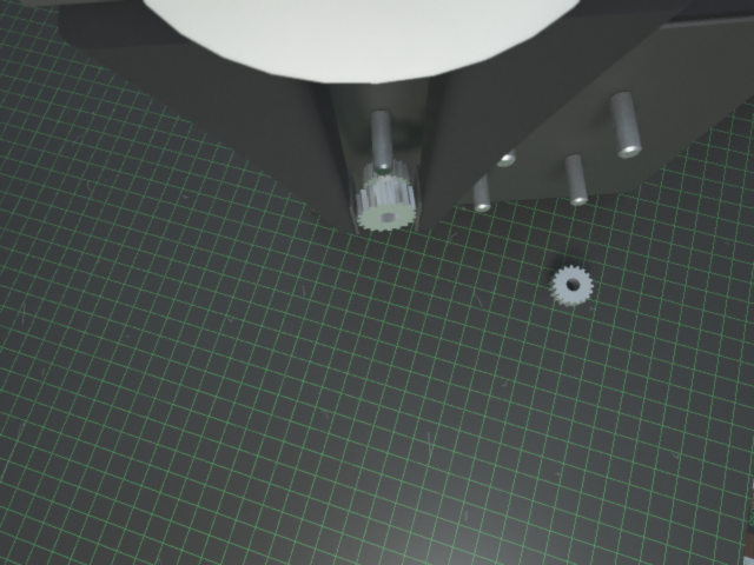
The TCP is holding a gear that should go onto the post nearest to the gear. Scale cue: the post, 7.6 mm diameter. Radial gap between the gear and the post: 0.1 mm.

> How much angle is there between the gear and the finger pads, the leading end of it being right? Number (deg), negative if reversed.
-4
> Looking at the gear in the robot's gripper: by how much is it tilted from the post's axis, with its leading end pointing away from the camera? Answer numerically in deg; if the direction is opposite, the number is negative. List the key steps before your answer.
If it were straight, the gear would be seen about 66° from end-on
It's seen about 61° from end-on
Its tail end leans 66 - 61 = 5° toward the camera, so its leading end points away from the camera
Answer: 5
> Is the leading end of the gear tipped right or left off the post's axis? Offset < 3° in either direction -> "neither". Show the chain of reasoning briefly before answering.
Leading end at (385, 197)
10 mm back along its center line: (388, 221)
If it were straight, that would be at (386, 222)
The difference has a component of 1.9 px right
At about 2.74 px/mm, that's 1.9 / 2.74 = 0.7 mm
Its tail end leans asin(0.7 / 10) = 4° that way, so its leading end points left
Answer: left
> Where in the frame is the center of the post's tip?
(383, 171)
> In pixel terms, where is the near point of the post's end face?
(383, 168)
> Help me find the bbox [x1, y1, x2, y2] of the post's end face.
[376, 168, 391, 175]
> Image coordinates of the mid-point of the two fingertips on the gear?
(386, 216)
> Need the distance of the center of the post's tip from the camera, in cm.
16.2 cm
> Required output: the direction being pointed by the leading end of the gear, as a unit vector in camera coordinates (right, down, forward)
[-0.12, -0.95, 0.30]
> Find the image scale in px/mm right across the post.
2.7
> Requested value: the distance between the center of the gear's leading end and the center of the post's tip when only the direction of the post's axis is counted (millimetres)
10.3 mm
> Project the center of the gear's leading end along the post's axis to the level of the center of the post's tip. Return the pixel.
(383, 171)
